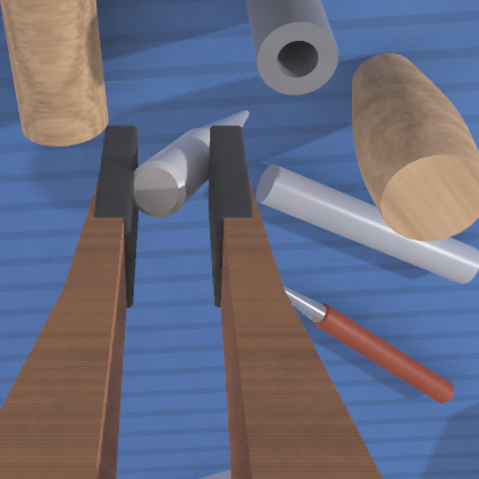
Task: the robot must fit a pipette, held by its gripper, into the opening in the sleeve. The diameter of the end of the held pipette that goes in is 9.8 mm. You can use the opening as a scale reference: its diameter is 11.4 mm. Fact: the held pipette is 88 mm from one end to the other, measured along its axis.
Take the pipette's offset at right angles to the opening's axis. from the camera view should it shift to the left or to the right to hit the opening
to the right
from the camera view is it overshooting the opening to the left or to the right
to the left
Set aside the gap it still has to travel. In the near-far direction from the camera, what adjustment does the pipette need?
Move it nearer the camera.
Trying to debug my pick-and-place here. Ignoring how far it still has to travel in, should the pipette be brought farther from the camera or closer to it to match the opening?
Closer
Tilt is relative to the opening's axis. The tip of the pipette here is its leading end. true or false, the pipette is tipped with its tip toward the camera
false
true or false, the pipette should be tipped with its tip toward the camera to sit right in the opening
true
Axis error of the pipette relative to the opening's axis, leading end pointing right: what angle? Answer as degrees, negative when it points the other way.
9.9
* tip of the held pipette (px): (245, 113)
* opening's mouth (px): (297, 59)
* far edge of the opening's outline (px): (300, 77)
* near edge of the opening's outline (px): (294, 41)
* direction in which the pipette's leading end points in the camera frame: [0.26, -0.20, 0.94]
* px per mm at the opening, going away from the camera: 3.2
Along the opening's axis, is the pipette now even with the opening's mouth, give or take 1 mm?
no
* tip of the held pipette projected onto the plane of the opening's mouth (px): (243, 96)
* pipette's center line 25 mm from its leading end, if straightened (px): (252, 164)
